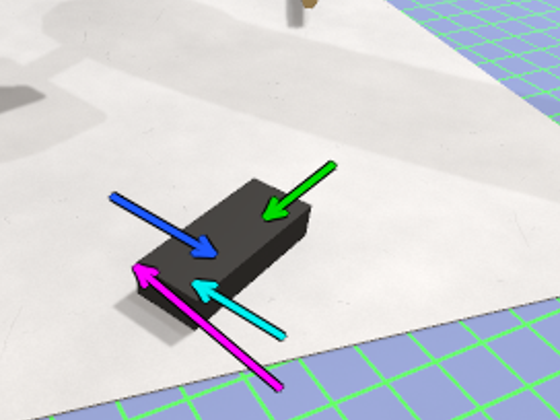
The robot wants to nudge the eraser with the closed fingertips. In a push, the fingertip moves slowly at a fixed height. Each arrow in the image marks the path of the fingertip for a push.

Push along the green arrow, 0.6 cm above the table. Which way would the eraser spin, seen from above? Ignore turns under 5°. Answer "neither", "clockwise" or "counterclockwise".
neither
